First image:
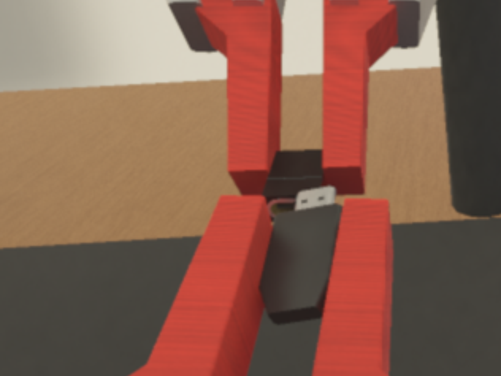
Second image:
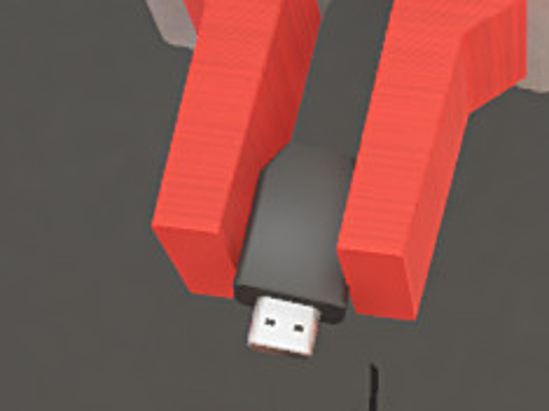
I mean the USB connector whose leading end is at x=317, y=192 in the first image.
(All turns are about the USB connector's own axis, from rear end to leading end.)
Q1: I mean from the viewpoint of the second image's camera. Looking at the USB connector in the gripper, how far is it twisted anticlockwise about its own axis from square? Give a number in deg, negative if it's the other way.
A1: -14
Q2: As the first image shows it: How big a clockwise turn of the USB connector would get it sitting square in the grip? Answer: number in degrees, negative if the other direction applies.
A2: +14
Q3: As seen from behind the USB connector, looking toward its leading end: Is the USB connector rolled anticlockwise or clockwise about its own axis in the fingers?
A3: Anticlockwise
